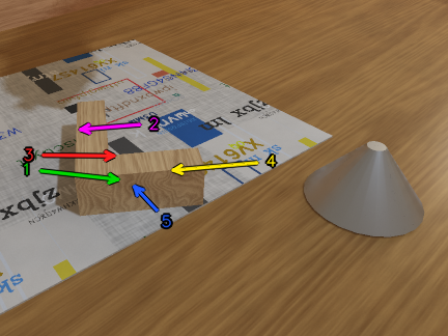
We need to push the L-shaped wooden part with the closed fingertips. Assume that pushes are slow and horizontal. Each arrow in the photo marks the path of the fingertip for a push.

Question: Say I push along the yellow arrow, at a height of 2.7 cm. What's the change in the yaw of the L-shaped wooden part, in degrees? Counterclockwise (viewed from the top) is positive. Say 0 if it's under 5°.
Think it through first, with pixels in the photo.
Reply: The push goes from (256, 162) to (173, 170).
In the photo, it goes mostly left.
The center of mass is at (115, 161). Projected to the push's height, it's at (114, 150).
The push's line passes below the center of mass.
Pushing left, below the center of mass, turns it clockwise.
Answer: -12
